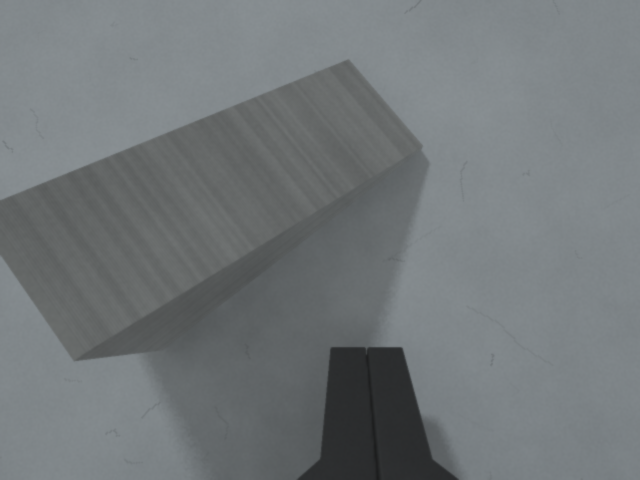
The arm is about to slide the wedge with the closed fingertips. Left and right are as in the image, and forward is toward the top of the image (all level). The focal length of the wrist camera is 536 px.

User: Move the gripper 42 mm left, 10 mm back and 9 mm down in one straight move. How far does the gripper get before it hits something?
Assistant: About 17 mm

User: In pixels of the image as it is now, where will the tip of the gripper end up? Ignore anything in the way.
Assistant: (188, 410)
